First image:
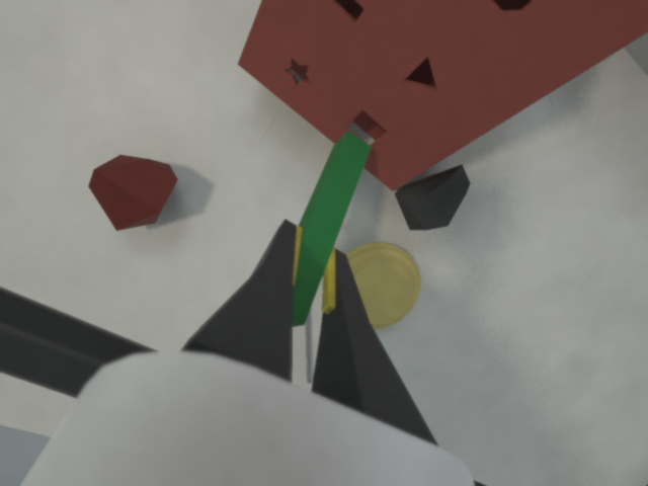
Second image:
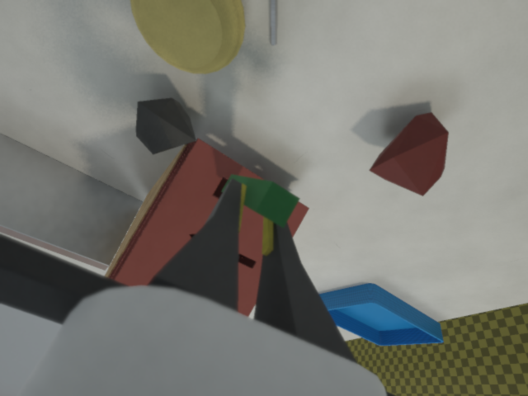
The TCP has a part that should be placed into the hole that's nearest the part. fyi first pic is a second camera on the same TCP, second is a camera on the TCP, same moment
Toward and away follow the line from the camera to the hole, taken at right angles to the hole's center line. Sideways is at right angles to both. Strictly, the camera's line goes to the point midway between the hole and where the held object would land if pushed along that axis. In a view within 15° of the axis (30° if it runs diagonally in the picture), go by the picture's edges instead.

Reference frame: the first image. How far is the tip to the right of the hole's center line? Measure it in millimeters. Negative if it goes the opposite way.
-1.8
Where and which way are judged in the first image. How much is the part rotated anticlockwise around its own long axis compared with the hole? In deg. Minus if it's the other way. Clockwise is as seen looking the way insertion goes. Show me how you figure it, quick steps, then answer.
Across its tip, its midline runs from (340, 137) to (363, 153)
Matched to the hole, that would run from (340, 137) to (363, 153)
So it's rolled about 0°
Answer: 0
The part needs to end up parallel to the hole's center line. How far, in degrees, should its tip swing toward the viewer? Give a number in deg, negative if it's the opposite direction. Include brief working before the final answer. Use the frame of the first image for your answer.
If it were straight, the part would be seen about 46° from end-on
It's seen about 48° from end-on
Its tail end leans 48 - 46 = 2° away from the viewer, so its tip points toward the viewer
Answer: -2
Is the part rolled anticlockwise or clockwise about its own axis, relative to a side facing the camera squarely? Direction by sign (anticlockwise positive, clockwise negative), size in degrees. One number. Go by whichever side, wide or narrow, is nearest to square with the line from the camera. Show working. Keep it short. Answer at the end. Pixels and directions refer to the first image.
Across its tip, its midline runs from (340, 137) to (363, 153)
Square to the camera, that would run from (339, 140) to (365, 151)
So it's rolled about 18° clockwise
Answer: -18
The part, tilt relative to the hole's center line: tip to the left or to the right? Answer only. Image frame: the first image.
left
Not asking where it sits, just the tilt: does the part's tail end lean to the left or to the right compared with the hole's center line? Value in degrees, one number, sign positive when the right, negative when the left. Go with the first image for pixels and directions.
+6
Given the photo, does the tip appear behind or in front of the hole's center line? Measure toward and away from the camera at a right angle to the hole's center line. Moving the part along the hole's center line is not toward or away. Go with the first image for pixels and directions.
behind
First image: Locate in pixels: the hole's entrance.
(365, 130)
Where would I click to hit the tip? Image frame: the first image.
(352, 145)
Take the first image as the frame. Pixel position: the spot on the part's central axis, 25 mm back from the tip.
(333, 191)
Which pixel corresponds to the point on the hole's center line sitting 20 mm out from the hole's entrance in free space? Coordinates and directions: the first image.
(348, 161)
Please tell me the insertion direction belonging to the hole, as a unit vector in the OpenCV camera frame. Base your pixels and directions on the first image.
[0.41, -0.78, 0.48]
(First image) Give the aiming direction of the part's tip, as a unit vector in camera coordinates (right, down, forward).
[0.33, -0.83, 0.45]
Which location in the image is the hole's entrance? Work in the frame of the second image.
(227, 191)
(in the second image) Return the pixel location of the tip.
(234, 187)
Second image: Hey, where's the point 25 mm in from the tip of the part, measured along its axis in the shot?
(243, 191)
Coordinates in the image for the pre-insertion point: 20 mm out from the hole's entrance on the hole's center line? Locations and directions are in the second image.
(235, 195)
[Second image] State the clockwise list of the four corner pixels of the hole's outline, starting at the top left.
(223, 176), (240, 187), (230, 204), (212, 195)
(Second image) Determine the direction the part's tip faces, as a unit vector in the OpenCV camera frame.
[-0.28, -0.11, 0.95]
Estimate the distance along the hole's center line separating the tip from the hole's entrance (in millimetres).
7.9
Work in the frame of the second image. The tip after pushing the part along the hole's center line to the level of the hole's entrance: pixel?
(231, 186)
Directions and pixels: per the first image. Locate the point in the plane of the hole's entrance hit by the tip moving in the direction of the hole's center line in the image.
(358, 134)
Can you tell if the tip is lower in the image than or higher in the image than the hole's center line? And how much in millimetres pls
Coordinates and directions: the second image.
4.0 mm higher
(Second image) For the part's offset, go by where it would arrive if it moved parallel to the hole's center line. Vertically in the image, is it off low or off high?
High
